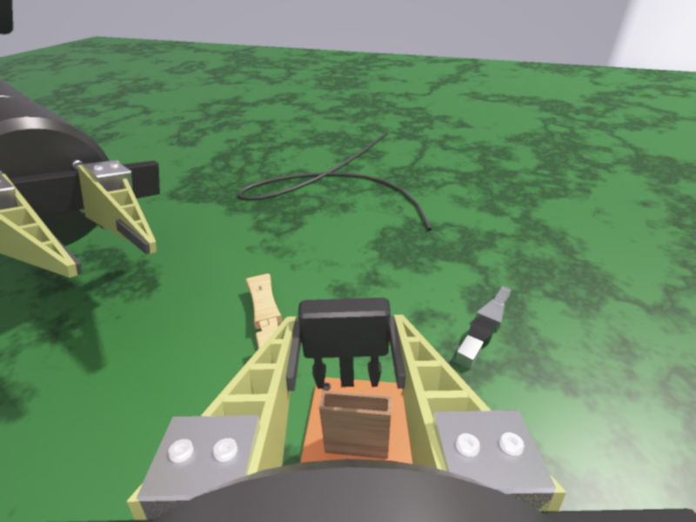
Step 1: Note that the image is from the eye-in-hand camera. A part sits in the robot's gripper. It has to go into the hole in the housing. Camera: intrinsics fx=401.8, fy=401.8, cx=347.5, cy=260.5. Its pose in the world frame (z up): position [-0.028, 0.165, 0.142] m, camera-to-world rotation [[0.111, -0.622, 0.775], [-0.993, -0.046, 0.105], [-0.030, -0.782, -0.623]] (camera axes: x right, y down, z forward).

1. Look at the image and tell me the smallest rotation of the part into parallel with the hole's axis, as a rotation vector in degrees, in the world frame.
[0, -2, 0]
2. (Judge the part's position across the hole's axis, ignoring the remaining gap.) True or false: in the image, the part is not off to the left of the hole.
False
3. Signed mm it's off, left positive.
2.6 mm
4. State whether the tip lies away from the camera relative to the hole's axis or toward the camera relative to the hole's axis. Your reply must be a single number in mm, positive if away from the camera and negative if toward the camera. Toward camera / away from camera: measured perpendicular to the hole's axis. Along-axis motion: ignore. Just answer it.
0.3
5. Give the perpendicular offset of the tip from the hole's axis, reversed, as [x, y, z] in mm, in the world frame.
[0.1, -2.7, 0.0]
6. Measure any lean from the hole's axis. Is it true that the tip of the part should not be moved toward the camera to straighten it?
Yes
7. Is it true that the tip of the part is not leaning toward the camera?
No
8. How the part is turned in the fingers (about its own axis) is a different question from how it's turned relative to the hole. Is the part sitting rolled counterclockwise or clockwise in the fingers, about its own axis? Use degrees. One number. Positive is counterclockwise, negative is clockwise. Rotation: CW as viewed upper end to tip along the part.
0
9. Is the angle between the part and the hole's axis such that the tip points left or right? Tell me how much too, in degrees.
0 deg
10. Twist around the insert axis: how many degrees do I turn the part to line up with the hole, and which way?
7°, clockwise
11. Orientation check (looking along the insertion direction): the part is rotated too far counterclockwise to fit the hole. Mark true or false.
True
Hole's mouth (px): (355, 402)
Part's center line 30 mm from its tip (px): (344, 321)
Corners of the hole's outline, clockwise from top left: (324, 393), (388, 398), (387, 411), (322, 406)
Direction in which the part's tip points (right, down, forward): [0.03, 0.81, 0.59]
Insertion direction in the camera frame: [0.03, 0.78, 0.62]
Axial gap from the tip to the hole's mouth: 12.4 mm
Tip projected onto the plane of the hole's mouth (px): (348, 401)
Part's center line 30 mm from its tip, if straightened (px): (344, 324)
